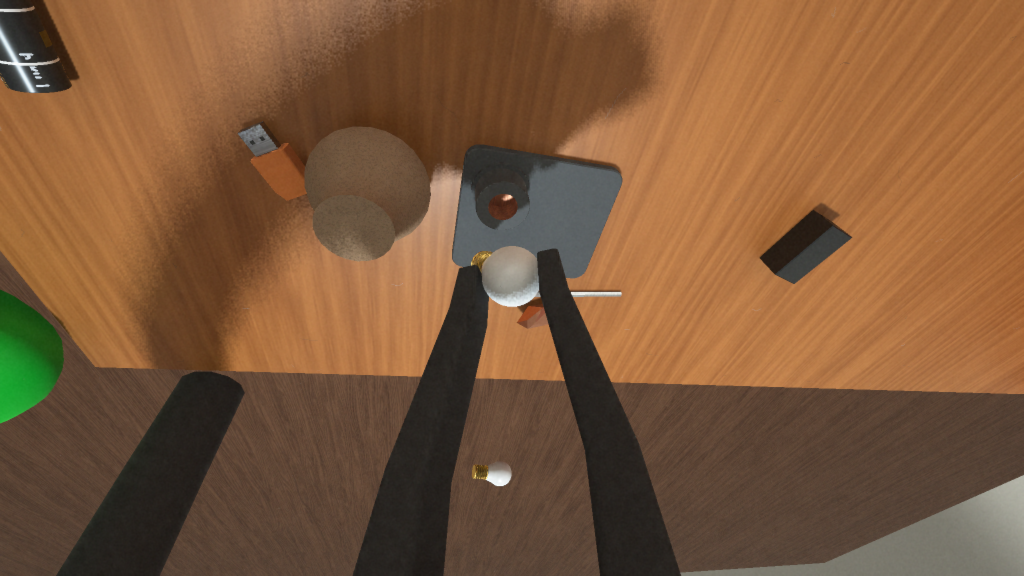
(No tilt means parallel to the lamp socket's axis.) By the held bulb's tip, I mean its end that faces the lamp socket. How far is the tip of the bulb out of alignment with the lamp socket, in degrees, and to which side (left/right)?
23.4 degrees, left
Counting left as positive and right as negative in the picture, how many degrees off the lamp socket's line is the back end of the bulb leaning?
-23.4°
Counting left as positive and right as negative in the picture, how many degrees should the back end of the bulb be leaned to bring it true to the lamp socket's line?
23.4°
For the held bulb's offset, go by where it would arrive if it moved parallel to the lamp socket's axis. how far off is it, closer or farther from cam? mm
farther, 14.3 mm
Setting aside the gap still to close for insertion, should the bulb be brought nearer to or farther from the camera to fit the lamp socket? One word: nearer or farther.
nearer
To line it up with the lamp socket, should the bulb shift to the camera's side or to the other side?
the camera's side
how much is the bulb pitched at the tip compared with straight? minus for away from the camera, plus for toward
-25.7°
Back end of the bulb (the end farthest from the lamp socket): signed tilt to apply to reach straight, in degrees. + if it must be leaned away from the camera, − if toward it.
25.7°
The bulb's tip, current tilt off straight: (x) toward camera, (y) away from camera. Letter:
y
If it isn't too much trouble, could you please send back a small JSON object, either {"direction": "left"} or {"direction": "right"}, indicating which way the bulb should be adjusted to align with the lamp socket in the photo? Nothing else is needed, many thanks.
{"direction": "right"}
